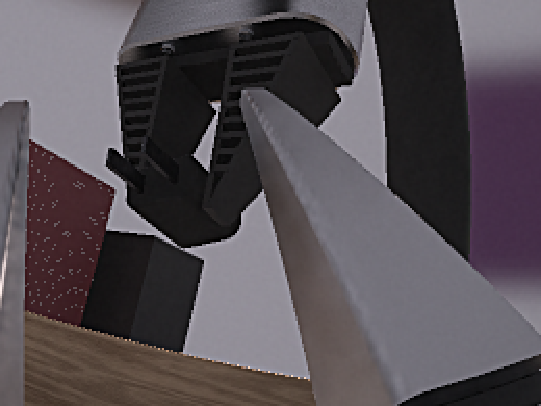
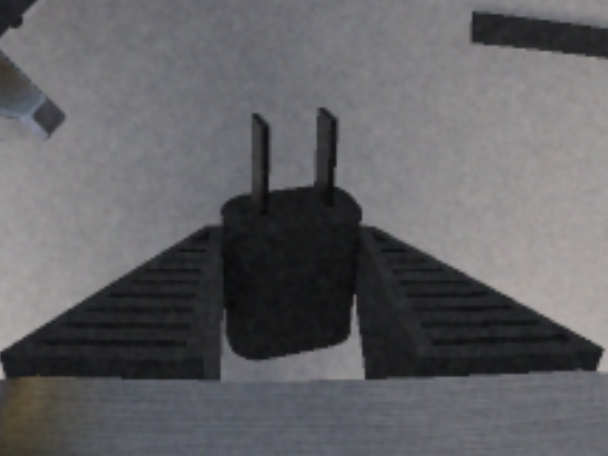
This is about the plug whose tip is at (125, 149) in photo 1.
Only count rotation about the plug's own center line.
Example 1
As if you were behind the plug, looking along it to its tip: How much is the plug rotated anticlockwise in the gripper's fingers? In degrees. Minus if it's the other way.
-16
